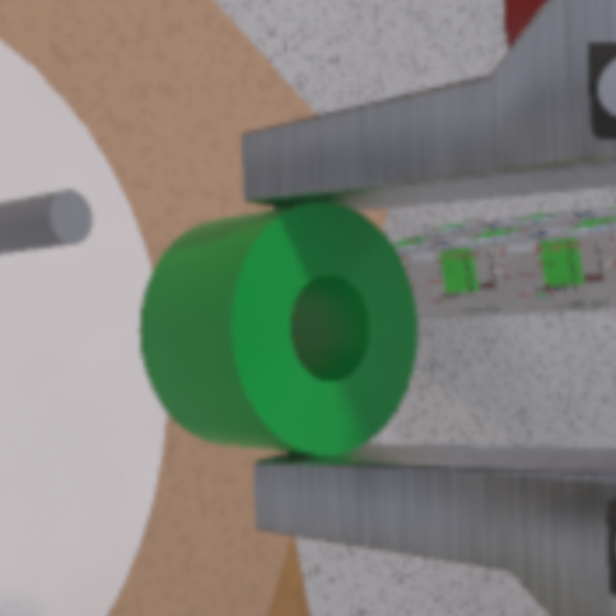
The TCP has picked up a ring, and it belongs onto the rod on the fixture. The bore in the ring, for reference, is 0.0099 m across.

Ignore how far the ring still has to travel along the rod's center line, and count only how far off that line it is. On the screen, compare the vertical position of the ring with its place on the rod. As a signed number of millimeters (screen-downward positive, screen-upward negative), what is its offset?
+14 mm
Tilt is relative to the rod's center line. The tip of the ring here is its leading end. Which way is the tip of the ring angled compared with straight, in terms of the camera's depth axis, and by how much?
Away from the camera, 10°
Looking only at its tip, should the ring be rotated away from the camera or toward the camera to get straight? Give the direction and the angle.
Toward the camera, 10°
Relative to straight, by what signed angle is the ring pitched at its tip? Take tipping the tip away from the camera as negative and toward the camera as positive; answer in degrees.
-10°
